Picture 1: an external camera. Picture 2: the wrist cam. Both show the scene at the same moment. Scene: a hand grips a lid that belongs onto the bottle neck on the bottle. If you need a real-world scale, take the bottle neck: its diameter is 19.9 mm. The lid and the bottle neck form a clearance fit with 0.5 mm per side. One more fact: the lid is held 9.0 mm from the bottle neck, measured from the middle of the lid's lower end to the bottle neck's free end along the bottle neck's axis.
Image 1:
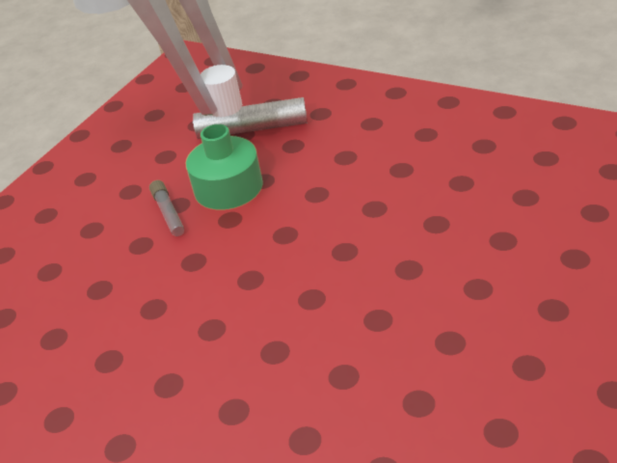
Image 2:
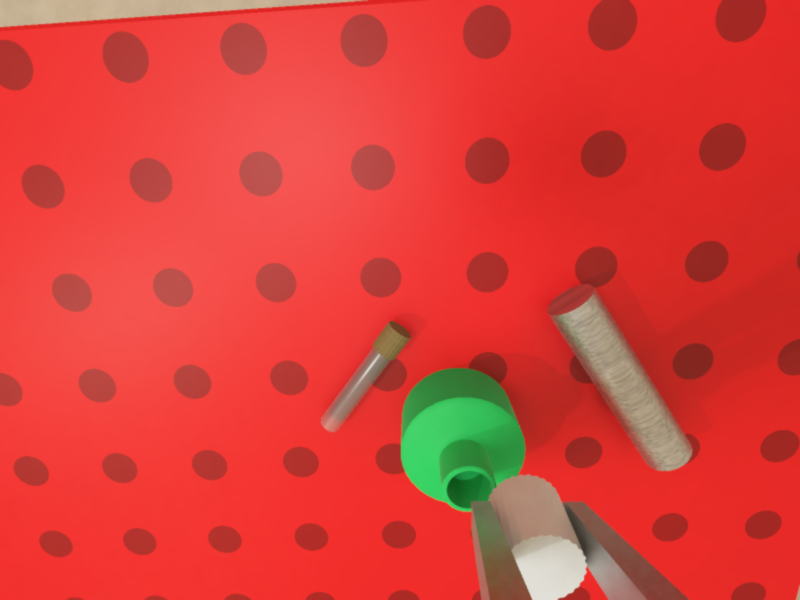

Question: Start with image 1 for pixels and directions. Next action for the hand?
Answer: Shift the lid 11.0 mm to the left and 13.5 mm nearer to the camera. Then slide it straight on.

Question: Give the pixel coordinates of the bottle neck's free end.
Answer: (214, 131)

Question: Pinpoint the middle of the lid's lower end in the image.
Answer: (224, 107)

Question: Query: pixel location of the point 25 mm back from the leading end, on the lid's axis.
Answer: (217, 76)

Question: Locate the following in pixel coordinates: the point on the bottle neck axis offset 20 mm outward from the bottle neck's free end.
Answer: (208, 107)

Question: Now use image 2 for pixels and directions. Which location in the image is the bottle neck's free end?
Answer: (469, 490)

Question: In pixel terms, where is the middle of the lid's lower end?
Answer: (523, 504)

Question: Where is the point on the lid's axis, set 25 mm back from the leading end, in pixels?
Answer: (542, 565)

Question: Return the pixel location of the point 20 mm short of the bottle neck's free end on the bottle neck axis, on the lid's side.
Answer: (476, 532)

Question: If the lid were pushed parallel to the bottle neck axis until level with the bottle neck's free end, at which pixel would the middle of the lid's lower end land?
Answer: (517, 487)

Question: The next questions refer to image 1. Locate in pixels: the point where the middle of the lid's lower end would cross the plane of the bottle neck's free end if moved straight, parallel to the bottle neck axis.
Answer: (227, 117)
